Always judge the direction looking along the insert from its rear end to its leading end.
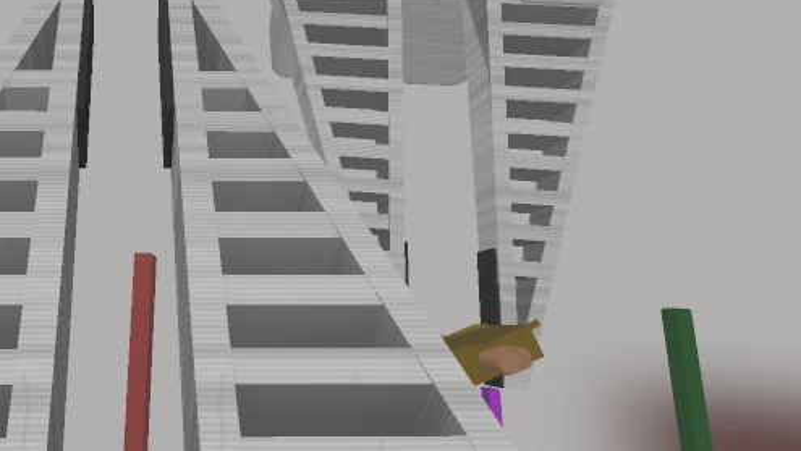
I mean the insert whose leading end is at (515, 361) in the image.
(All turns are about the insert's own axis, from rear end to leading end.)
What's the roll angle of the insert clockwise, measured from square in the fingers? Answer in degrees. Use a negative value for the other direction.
25
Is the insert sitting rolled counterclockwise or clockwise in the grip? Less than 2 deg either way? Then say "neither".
clockwise
